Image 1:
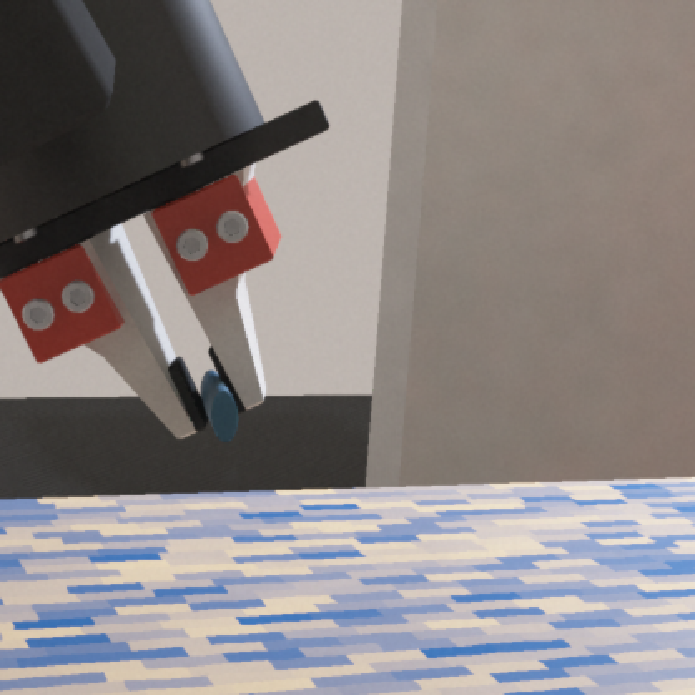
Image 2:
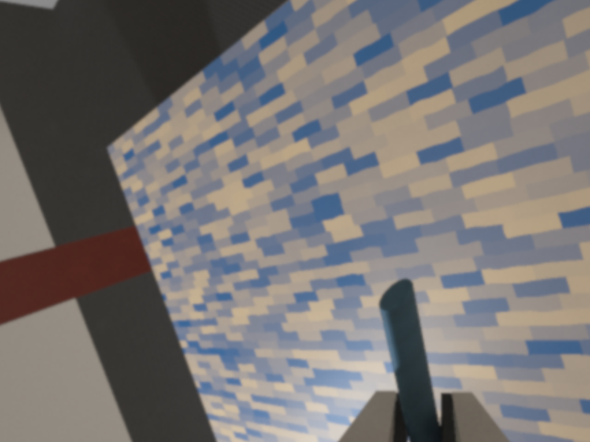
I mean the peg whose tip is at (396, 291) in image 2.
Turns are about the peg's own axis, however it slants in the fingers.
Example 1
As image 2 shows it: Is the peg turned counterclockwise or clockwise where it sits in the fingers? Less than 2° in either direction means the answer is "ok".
Clockwise
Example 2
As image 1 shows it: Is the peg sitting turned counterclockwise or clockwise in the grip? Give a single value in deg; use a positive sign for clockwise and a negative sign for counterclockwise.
21
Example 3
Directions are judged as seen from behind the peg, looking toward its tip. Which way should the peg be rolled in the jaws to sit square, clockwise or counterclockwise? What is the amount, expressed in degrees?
21° clockwise
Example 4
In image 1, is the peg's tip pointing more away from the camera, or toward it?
Toward
